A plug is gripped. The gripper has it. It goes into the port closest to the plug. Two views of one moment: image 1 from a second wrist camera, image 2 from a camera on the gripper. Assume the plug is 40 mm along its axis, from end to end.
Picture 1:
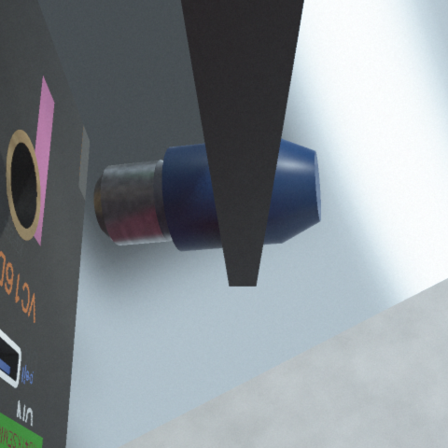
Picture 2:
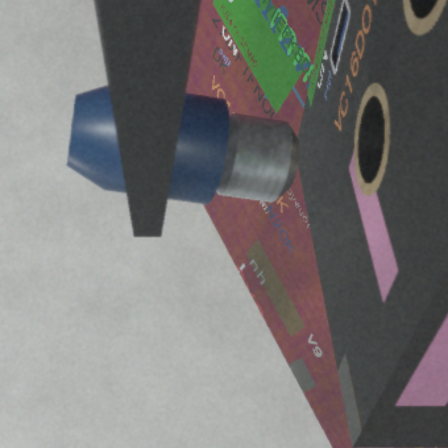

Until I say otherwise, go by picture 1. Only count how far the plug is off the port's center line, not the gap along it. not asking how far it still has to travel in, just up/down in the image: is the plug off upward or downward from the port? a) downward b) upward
a

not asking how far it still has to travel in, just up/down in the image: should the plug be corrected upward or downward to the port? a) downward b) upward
b

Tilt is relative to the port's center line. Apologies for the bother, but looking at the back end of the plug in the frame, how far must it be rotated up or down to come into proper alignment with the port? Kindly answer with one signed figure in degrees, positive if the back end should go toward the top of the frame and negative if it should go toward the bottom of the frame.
-5°

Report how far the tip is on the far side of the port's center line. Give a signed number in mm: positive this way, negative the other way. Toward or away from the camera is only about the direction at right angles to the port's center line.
+5

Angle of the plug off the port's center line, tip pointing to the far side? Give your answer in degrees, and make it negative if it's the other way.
+10
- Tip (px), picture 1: (104, 206)
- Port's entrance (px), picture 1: (24, 185)
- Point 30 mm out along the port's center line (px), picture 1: (193, 185)
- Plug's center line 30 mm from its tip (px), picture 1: (264, 191)
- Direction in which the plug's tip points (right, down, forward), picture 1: [-0.98, 0.06, 0.18]
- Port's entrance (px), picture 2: (370, 140)
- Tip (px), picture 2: (288, 163)
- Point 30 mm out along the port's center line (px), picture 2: (197, 140)
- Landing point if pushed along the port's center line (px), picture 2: (361, 163)
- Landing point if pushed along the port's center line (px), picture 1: (34, 206)
